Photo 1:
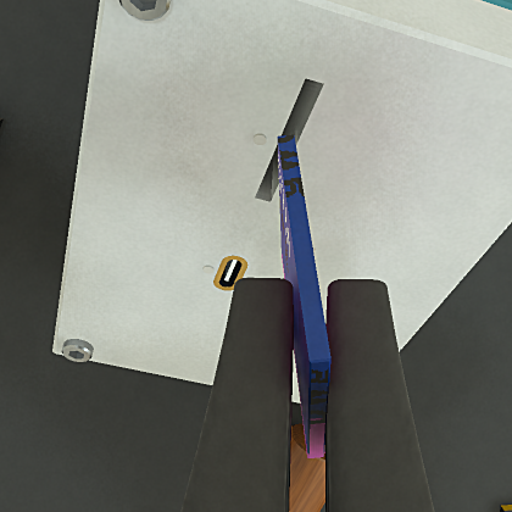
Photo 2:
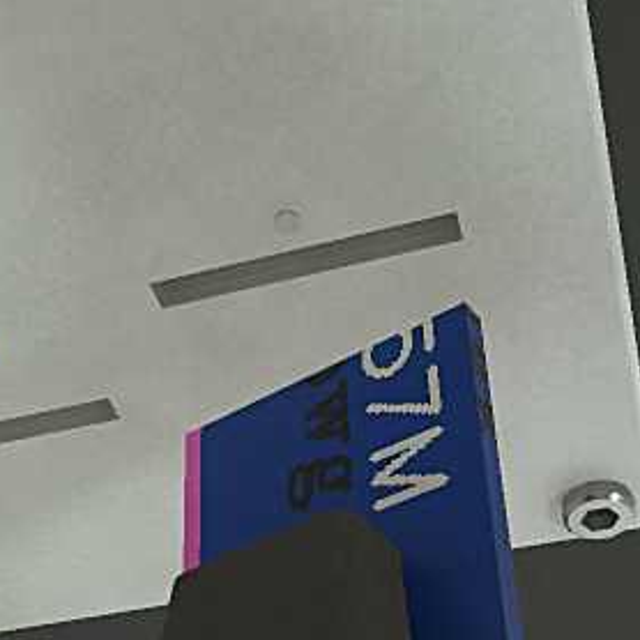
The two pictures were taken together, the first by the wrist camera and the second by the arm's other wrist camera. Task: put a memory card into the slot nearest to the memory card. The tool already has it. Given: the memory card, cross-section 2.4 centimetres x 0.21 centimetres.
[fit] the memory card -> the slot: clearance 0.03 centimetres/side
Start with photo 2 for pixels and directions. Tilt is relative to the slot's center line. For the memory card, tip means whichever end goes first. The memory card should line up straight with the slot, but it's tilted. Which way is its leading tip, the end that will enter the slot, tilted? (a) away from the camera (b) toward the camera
b
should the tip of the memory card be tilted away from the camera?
yes
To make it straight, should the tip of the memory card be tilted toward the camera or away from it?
The tip should be tilted 8° away from the camera.
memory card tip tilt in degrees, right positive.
-3
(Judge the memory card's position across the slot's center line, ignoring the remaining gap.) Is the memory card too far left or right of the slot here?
right
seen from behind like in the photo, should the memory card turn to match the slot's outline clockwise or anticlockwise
clockwise
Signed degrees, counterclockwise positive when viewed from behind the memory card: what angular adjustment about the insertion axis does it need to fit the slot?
-19
